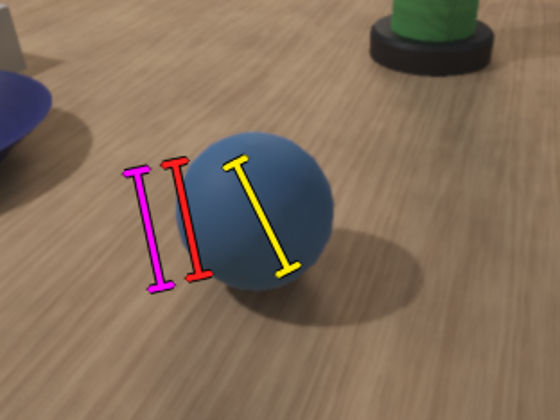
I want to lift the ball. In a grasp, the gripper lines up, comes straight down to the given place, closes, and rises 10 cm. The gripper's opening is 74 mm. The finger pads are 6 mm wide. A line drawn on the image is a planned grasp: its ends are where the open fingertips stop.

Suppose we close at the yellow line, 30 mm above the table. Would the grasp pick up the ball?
Yes.
